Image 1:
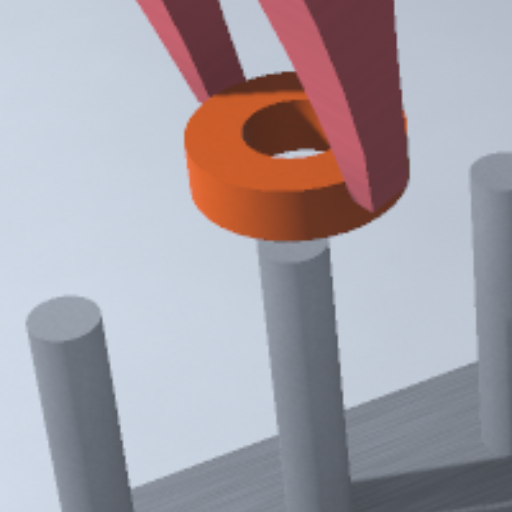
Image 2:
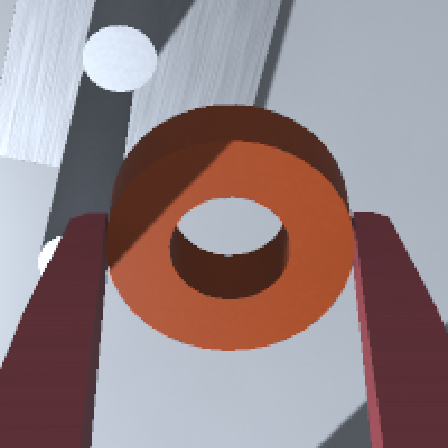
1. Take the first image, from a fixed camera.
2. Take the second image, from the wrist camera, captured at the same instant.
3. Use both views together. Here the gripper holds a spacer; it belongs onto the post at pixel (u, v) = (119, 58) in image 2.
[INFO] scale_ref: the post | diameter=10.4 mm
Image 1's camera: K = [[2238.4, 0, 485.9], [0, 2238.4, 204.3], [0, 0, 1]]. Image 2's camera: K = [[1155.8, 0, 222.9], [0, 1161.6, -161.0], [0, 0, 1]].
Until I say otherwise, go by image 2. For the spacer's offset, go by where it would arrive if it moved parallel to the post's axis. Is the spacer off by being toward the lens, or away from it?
Away from the lens, 6.8 mm.
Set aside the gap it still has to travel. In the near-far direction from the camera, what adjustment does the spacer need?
Move it nearer the camera.
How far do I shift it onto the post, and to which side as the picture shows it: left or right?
15.9 mm to the left
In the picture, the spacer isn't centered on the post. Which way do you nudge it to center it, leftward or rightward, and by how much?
Leftward, 15.9 mm
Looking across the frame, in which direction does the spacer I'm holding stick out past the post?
To the right.
